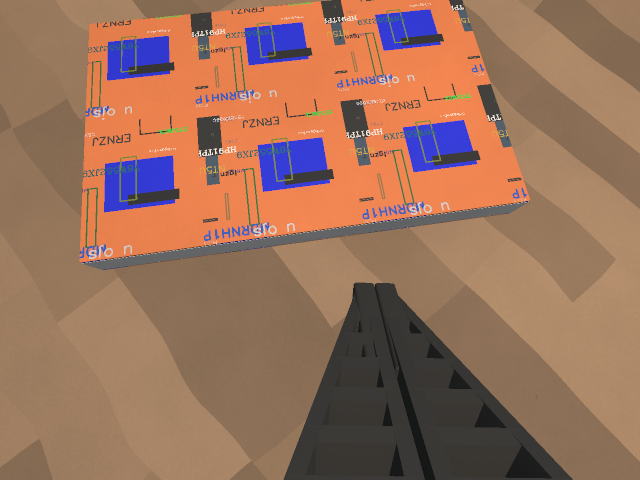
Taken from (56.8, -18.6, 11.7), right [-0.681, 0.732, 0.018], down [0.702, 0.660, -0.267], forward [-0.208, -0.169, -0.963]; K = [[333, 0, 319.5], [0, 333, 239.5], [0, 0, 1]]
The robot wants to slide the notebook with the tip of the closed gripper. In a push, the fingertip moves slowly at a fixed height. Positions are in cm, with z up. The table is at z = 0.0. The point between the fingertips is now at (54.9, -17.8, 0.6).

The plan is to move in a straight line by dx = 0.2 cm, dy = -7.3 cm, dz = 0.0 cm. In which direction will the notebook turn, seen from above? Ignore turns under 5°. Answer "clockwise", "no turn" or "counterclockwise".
clockwise

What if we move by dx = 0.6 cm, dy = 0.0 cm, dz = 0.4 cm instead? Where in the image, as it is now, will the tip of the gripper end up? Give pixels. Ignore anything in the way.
(361, 318)

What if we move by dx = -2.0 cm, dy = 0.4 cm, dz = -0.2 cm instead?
(416, 269)
